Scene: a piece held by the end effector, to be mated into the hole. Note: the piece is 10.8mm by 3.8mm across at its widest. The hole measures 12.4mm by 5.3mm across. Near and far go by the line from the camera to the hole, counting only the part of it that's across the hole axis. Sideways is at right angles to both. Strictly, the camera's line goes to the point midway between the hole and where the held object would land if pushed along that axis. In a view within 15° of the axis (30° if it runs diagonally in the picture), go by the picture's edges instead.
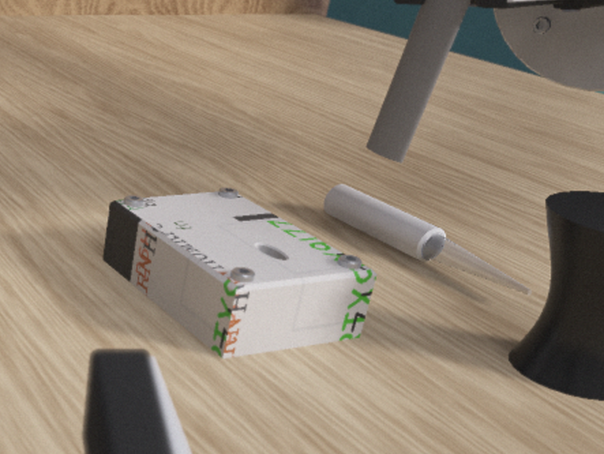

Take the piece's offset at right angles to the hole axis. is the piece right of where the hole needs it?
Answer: yes
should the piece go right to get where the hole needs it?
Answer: no
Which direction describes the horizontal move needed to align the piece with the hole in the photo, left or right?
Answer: Left
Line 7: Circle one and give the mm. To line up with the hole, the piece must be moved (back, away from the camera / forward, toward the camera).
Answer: Back, away from the camera, 2.4 mm
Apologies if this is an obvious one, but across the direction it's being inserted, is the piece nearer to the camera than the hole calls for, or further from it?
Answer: nearer
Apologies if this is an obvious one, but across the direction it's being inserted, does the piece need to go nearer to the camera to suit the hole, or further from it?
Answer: further
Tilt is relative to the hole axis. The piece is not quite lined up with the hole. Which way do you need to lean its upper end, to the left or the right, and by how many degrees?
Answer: To the left, 7°
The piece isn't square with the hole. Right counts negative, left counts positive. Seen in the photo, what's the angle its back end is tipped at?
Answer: -7°
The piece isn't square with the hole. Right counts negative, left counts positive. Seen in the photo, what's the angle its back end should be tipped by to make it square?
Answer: 7°
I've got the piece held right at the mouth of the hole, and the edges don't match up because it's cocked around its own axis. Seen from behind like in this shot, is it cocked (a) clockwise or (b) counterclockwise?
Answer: b
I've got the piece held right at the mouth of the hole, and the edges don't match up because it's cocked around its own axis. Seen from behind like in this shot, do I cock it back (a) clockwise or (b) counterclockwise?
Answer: a
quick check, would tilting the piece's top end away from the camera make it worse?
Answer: no
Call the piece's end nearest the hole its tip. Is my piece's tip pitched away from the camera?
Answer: Yes.
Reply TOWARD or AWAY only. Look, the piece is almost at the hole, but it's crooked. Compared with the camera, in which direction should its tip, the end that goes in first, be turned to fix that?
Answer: TOWARD
